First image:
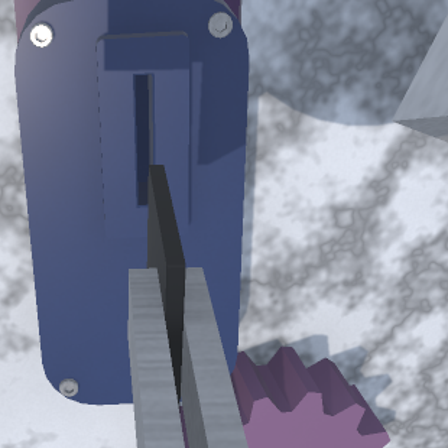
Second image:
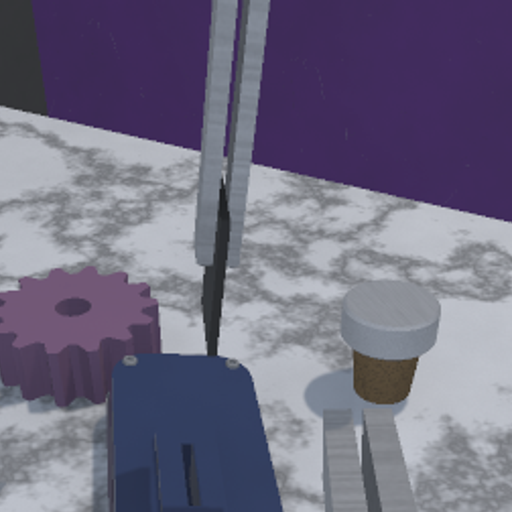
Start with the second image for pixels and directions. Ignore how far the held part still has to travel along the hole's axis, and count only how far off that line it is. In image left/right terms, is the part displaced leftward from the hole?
No

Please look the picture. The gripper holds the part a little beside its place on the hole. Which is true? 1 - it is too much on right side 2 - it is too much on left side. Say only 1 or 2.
1

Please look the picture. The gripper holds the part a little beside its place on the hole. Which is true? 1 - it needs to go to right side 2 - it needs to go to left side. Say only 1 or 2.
2

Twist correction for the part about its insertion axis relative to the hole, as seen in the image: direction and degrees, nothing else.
counterclockwise 2°

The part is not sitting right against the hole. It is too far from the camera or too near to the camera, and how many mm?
Too far from the camera, by 0.7 mm.
